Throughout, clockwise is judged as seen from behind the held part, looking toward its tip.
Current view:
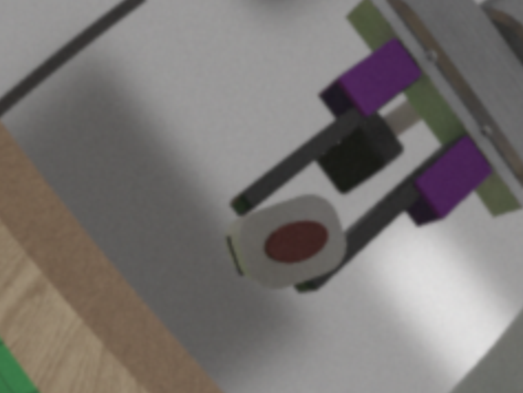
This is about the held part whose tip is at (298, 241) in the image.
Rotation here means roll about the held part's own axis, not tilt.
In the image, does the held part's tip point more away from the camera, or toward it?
toward
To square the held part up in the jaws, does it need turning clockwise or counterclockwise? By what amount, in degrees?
clockwise, 19°
